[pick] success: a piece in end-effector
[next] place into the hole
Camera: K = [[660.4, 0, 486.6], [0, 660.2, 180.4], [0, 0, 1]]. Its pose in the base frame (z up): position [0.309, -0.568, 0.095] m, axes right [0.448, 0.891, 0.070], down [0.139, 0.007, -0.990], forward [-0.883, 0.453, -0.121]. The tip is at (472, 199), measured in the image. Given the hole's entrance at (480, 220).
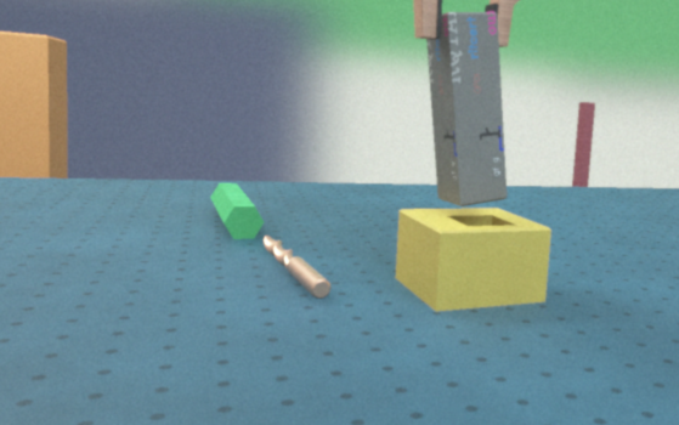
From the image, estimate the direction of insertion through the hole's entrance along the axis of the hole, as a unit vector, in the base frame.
[0.00, 0.00, -1.00]
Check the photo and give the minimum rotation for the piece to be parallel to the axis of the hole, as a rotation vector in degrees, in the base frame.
[-8, 1, 0]
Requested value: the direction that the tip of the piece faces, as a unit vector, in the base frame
[0.01, 0.14, -0.99]
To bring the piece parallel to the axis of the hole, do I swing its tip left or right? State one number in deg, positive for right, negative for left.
-7
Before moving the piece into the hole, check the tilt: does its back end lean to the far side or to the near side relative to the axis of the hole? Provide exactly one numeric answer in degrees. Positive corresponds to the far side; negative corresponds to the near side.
-3
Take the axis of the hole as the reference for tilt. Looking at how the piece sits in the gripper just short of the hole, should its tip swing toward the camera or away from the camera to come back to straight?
Its tip should swing 3° toward the camera.
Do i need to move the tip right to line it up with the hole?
Yes
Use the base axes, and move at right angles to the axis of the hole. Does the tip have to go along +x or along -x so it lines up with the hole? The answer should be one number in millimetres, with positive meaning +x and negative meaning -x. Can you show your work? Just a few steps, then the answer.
Move right ≈ 5.0 mm, along [0.44, 0.90, 0.00]
Move to the far side ≈ -10.3 mm, along [-0.90, 0.44, 0.00]
x: 5.0 × 0.44 + -10.3 × -0.9 = 11.5 mm
Answer: 11.5
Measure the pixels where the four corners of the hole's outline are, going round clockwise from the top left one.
(445, 215), (492, 215), (517, 225), (467, 226)
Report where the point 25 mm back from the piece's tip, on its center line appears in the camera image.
(469, 150)
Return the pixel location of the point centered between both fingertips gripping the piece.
(462, 42)
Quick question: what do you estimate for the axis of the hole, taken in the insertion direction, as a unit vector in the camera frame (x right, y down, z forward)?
[-0.07, 0.99, 0.12]
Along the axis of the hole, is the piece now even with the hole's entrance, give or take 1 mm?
No
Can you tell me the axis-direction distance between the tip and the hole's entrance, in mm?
8.5
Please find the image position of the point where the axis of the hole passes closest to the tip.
(482, 203)
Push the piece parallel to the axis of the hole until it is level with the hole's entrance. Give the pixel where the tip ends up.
(471, 216)
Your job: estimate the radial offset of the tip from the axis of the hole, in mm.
11.4
